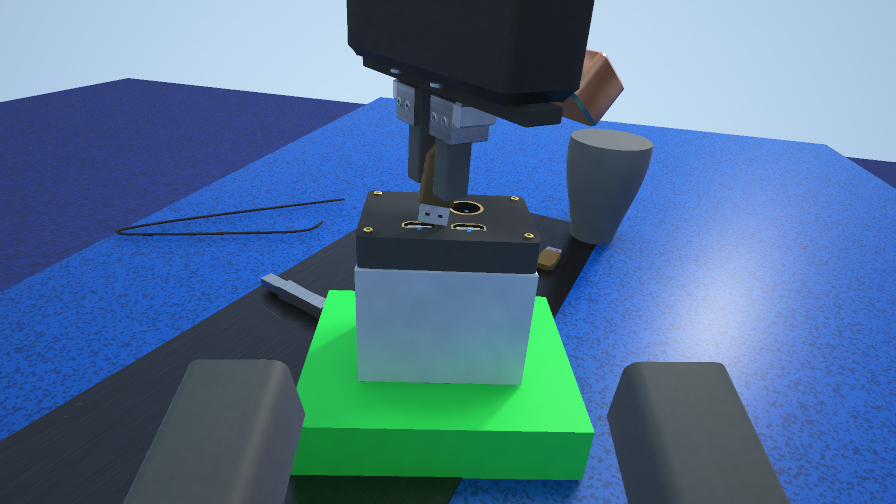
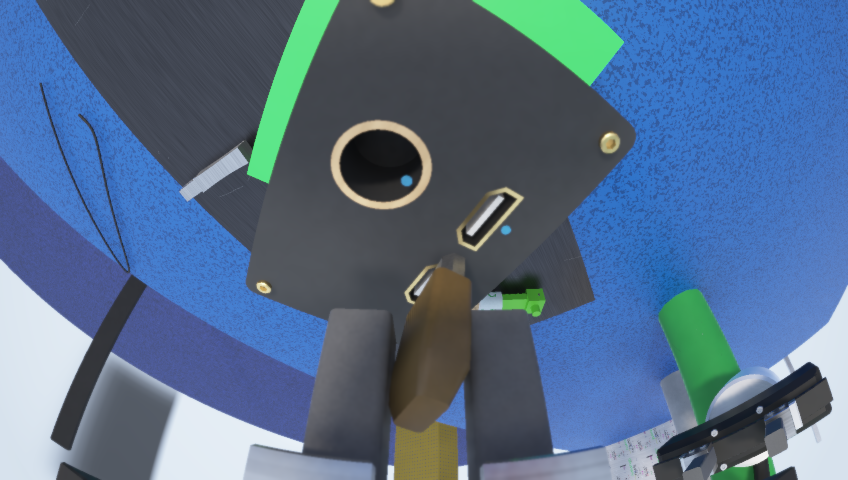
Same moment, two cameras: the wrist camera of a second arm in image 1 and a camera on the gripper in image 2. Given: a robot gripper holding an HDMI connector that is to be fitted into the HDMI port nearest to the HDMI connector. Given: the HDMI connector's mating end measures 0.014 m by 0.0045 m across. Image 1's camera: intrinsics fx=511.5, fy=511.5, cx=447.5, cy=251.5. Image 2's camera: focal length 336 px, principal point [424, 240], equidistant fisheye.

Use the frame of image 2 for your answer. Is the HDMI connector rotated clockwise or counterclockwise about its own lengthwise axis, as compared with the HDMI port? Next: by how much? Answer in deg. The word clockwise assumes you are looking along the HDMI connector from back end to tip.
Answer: 5 degrees counterclockwise
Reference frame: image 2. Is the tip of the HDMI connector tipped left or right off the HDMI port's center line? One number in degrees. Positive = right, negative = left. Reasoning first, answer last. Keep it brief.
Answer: Tip at [441, 276]
30 mm back along its center line: [425, 380]
If it were straight, that would be at [445, 402]
The difference has a component of 19.6 px left
At about 6.05 px/mm, that's 19.6 / 6.05 = 3.2 mm
Its back end leans asin(3.2 / 30) = 6° that way, so its tip points right
So: +6
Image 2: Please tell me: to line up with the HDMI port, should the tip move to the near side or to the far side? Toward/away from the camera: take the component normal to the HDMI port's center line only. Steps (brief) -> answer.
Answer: Image 2: tip at [441, 276], HDMI port at [427, 284]
Image 1: tip at [431, 223], HDMI port at [419, 224]
Let g be the gap along the axis, d the offset away from image 2's camera, and s the offset to the right in image 2
s ≈ 3.4 mm
In image 2 it looks -2.0 mm out along the axis: 0.76 g + 0.65 d - 0.02 s = -2.0
In image 1 it looks 1.0 mm out along the axis: 0.91 g - 0.22 d - 0.36 s = 1.0
Solving: g = 1.3 mm, d = -4.5 mm
So: Far side
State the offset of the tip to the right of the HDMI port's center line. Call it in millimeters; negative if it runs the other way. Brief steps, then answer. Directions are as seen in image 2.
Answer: Tip at [441, 276], HDMI port at [427, 284]
Gap along the axis ≈ 1.4 mm
Pushed straight in, it lands at [441, 271]
Its miss has a component of 14.2 px right
Scale that way ≈ 4.25 px/mm
Offset = 14.2 / 4.25 = 3.3 mm
So: +3.3
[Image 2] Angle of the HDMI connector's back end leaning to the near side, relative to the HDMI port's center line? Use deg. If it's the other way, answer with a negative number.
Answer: +14
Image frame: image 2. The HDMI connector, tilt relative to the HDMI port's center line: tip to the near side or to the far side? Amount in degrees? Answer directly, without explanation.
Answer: 14 degrees to the far side
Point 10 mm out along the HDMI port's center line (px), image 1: [420, 205]
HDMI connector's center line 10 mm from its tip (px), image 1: [435, 202]
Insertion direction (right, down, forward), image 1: [-0.05, 0.88, 0.46]
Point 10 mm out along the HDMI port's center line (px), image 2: [427, 319]
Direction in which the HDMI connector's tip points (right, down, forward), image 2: [0.13, -0.46, 0.88]
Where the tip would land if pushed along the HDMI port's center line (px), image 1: [431, 225]
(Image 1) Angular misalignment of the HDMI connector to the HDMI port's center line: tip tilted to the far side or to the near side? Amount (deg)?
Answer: 13 degrees to the near side
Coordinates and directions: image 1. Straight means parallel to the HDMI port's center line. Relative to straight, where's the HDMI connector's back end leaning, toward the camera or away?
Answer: It's leaning away from the camera.
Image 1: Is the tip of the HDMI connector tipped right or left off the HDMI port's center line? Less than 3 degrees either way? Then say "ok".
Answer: Left
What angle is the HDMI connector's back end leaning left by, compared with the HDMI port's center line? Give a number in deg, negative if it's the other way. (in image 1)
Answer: -8
